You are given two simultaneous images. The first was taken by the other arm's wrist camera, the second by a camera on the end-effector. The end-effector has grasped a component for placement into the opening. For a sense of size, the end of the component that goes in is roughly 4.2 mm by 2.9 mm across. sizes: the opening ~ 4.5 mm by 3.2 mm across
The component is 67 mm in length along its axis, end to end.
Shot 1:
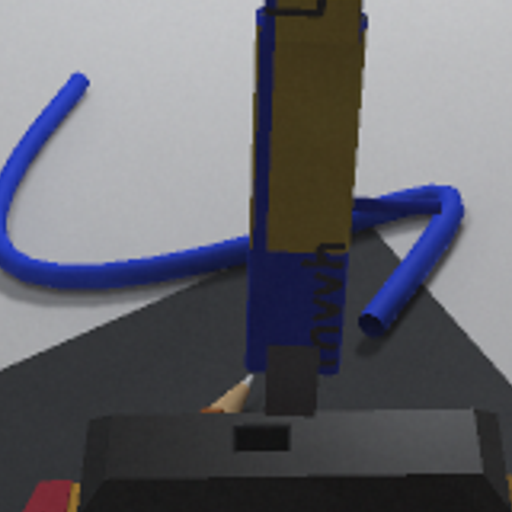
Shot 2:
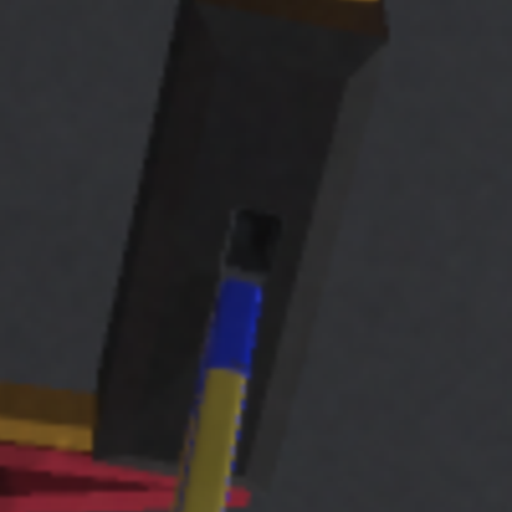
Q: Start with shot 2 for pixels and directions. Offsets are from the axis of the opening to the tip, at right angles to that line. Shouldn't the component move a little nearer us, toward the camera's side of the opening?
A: Yes
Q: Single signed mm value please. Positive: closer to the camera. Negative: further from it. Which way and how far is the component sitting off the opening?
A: -2
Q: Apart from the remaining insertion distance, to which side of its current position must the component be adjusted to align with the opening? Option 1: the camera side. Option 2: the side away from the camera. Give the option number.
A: 1
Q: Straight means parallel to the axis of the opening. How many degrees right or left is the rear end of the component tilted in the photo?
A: 5.5° left.
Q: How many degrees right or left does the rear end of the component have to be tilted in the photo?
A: 5.5° right.
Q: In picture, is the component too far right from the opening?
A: No
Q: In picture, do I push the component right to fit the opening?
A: Yes
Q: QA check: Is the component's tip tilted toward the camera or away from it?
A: The tip is tilted 1.8° toward the camera.
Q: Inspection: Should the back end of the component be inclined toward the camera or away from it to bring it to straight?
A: The back end should be inclined 1.8° toward the camera.
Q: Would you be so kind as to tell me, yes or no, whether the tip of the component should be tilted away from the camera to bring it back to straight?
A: Yes
